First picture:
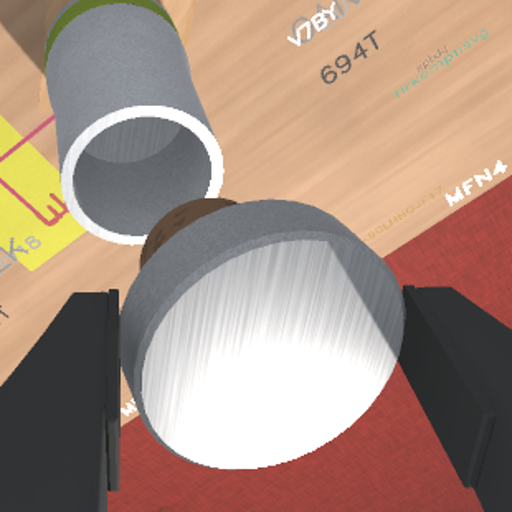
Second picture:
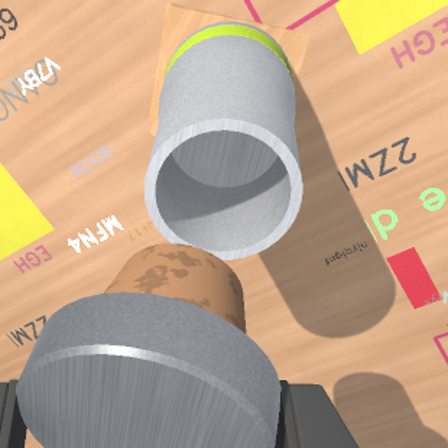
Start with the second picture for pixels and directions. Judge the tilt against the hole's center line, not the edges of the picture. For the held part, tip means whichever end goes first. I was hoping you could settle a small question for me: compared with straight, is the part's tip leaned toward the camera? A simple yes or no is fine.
Yes
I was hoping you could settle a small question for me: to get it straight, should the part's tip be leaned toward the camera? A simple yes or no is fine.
No
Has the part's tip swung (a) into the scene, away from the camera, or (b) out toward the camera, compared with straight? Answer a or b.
b
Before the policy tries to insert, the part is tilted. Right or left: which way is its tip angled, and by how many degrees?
Right, 7 degrees
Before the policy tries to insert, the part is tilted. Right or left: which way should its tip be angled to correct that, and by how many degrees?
Left, 7 degrees
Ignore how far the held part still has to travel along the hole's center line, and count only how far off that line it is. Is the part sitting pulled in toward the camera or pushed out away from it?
Pushed out away from the camera, 3.8 mm.
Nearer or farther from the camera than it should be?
farther
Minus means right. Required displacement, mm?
-7.2 mm
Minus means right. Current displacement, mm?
7.2 mm
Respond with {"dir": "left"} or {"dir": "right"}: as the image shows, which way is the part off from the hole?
{"dir": "left"}
